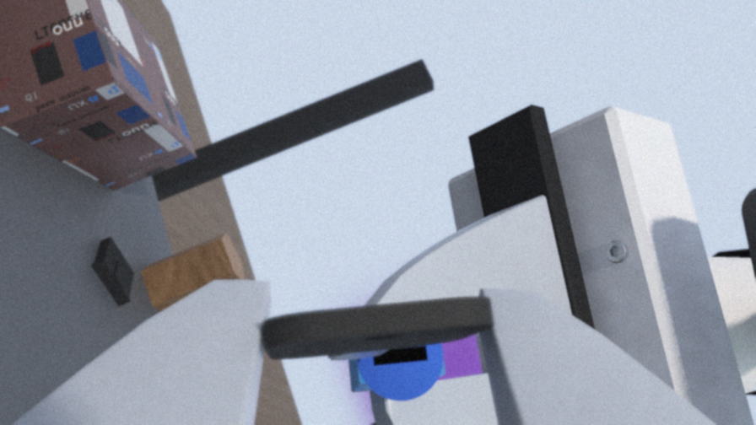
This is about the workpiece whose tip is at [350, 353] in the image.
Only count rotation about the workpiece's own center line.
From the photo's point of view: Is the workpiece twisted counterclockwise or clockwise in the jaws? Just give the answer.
Counterclockwise
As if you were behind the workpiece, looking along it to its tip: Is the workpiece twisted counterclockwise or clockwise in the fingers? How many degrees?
8° counterclockwise
